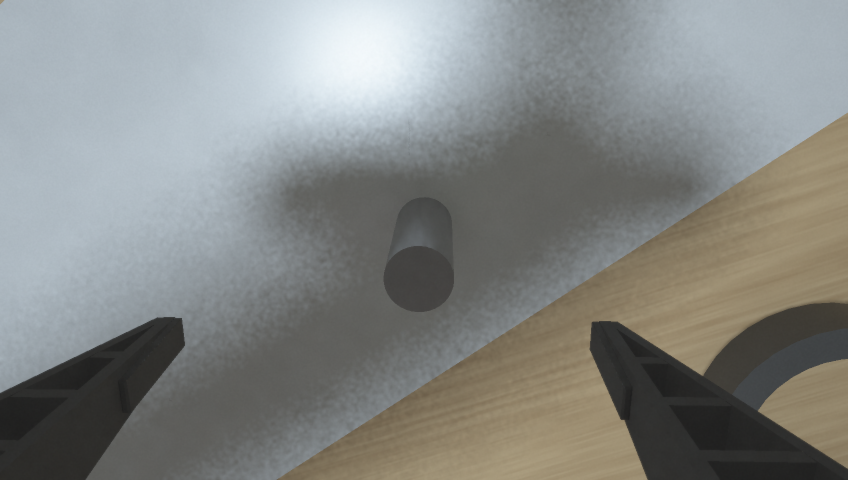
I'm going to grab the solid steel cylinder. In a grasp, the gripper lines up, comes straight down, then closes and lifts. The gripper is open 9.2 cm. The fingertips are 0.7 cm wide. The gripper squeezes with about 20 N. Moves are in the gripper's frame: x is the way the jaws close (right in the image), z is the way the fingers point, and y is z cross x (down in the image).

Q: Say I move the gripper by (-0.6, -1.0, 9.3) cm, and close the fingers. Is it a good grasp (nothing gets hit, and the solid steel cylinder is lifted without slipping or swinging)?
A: No

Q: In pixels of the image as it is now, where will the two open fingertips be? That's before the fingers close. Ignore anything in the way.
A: (260, 192) and (522, 193)

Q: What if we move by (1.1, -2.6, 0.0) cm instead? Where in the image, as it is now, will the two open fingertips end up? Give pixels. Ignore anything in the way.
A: (220, 221) and (649, 224)

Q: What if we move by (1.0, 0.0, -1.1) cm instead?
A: (212, 353) and (649, 358)
